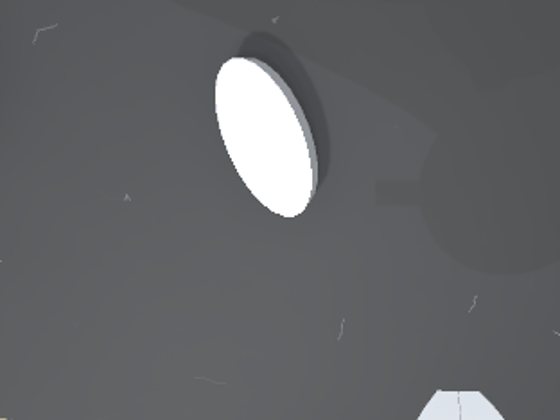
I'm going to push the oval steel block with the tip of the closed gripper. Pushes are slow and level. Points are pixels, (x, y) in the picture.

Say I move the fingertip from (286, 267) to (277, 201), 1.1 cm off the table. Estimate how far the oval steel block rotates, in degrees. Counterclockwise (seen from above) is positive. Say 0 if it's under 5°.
0
